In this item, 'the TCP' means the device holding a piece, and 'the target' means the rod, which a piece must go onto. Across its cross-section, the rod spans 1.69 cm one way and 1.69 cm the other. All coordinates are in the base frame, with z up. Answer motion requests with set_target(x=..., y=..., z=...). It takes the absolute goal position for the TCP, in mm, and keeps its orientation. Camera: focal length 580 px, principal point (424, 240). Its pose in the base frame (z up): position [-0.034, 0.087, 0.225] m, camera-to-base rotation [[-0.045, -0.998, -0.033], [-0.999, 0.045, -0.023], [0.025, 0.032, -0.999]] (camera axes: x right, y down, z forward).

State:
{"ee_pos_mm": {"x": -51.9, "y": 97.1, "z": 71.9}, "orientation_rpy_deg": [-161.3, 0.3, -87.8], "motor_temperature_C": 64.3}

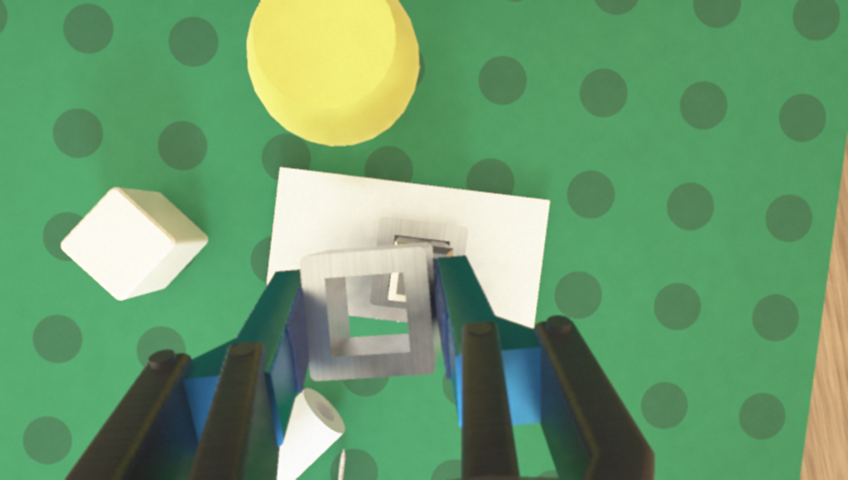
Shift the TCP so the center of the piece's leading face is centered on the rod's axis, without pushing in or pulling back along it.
set_target(x=-45.7, y=85.9, z=71.9)

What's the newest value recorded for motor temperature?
64.3 C
